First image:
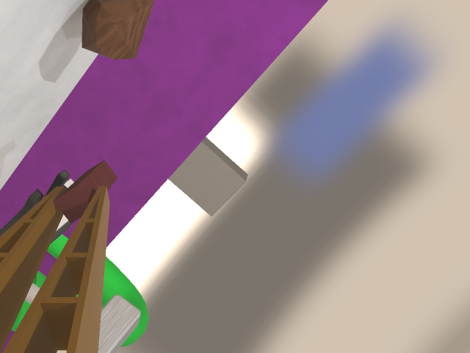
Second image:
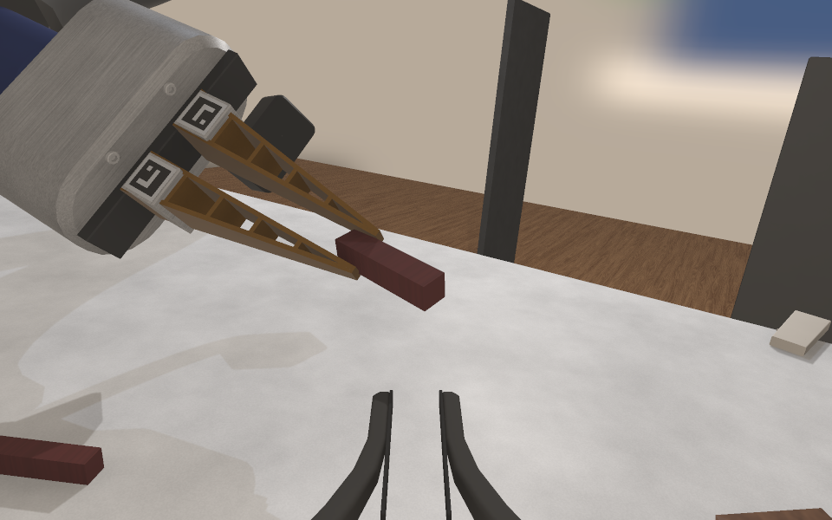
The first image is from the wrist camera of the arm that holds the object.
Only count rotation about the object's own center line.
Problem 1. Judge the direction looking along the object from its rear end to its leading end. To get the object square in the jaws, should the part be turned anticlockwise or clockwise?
Clockwise

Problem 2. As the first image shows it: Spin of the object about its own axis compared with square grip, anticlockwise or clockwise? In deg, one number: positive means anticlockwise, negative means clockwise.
+31.7

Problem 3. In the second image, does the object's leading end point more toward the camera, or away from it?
Toward

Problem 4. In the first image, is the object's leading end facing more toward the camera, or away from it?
Away
